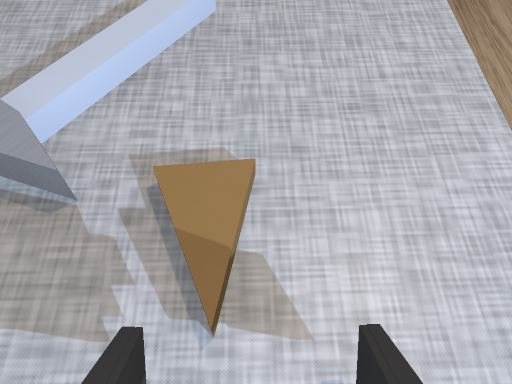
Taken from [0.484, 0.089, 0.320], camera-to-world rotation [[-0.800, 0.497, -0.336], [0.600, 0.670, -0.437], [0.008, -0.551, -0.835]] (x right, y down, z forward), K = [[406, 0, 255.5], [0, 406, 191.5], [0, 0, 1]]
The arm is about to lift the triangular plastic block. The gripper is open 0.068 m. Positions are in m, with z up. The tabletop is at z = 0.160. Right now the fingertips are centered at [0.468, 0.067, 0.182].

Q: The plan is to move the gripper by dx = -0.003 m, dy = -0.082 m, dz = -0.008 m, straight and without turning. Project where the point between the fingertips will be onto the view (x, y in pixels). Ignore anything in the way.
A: [144, 193]

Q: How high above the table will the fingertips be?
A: 0.013 m

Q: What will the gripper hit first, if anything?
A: The triangular plastic block

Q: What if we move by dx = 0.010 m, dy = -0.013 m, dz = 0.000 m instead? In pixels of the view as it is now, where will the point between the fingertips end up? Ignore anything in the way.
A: [202, 340]

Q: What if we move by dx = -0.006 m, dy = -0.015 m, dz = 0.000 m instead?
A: [240, 306]

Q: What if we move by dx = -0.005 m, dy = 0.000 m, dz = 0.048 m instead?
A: [269, 296]

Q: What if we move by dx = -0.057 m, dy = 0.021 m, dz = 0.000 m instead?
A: [420, 304]

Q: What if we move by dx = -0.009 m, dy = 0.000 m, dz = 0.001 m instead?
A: [274, 336]
